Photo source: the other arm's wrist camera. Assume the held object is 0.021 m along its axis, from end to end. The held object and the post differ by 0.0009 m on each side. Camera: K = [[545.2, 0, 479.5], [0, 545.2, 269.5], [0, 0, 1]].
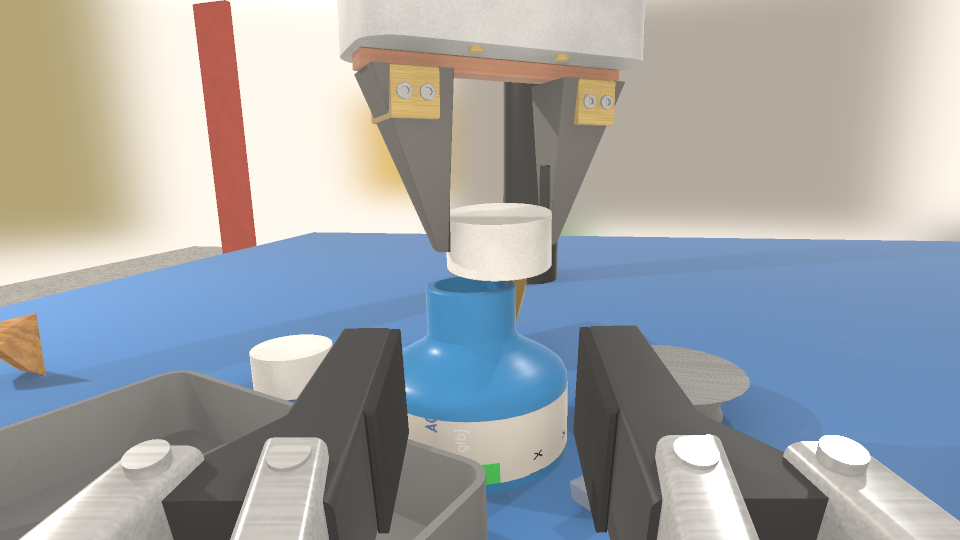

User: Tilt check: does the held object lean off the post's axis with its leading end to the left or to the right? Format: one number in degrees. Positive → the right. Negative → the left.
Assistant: 0.4

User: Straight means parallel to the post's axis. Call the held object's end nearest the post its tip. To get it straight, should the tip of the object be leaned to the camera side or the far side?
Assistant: Lean it 6.0° to the camera side.

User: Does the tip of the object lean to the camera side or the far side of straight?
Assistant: It leans to the far side, by 6.0°.

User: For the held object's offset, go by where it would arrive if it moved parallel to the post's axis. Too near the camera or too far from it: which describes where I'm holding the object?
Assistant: Too far from it.
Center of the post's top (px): (470, 283)
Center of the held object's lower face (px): (499, 264)
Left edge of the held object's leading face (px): (447, 266)
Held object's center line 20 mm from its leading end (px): (497, 215)
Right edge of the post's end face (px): (513, 282)
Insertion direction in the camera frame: [0.03, 0.98, 0.20]
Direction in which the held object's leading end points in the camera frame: [0.03, 0.95, 0.30]
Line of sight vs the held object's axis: 72.9°
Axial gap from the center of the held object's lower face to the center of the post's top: 7 mm
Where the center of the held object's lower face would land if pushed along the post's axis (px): (499, 281)
